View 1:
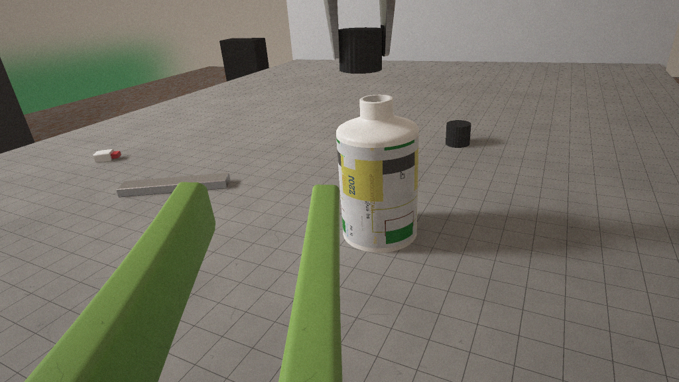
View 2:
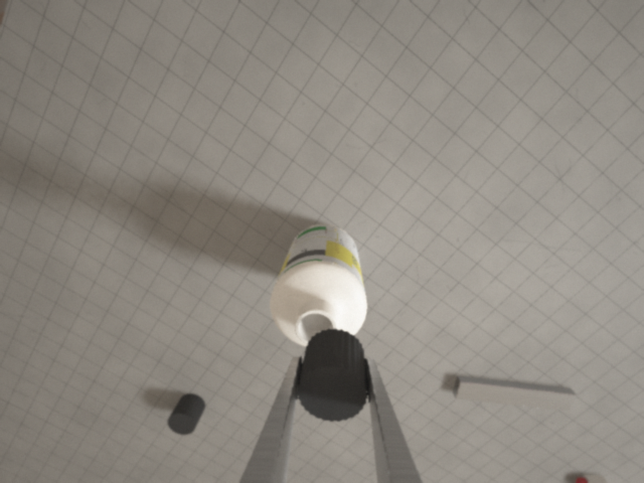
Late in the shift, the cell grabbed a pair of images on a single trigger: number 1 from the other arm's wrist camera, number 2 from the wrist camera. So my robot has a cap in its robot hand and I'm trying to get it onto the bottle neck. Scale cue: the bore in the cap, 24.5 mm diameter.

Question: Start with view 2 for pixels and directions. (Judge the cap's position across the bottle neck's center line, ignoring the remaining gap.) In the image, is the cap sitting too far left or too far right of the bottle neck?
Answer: Right
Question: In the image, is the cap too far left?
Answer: No
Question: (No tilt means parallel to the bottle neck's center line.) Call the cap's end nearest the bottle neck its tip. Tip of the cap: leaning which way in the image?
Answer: Right
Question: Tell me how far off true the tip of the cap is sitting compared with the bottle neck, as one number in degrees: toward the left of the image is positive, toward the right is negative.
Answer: -2°
